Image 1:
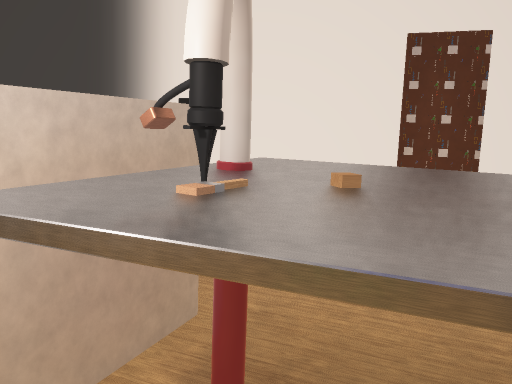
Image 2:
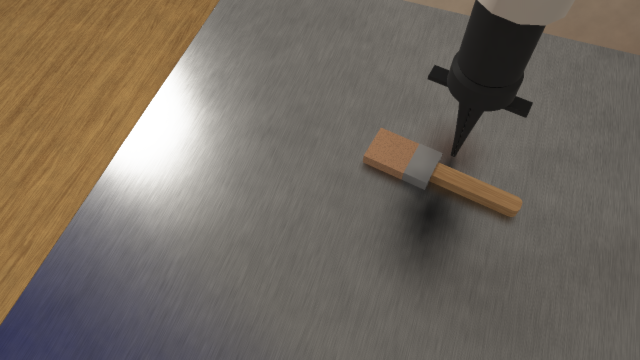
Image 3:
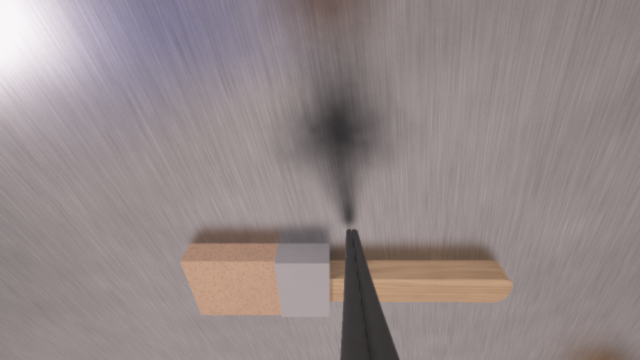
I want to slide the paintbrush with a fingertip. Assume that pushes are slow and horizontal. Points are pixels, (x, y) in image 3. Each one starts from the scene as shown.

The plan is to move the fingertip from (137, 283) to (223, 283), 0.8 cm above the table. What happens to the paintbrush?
It slides along with almost no turn.

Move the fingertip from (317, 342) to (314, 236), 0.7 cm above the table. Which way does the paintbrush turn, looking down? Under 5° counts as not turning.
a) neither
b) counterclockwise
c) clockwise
c

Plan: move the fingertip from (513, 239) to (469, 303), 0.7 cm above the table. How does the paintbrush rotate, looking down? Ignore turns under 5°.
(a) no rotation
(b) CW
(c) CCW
b

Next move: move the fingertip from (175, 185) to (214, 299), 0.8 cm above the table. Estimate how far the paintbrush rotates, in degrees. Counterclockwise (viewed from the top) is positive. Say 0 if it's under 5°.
22

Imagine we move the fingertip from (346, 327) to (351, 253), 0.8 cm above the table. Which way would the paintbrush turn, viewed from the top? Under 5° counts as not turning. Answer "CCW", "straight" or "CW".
CCW

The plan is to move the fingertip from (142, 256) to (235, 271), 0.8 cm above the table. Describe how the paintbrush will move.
It slides along with almost no turn.

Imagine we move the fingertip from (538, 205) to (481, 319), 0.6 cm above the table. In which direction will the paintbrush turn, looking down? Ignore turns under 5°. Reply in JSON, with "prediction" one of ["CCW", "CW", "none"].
{"prediction": "CW"}

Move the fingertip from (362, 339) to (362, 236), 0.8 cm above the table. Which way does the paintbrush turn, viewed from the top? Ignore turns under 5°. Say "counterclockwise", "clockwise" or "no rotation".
counterclockwise

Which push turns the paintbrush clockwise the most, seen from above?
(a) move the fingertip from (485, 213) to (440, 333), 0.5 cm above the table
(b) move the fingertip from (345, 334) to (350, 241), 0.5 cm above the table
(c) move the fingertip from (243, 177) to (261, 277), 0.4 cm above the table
(a)

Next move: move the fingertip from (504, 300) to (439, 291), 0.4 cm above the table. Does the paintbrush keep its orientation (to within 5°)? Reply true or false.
true
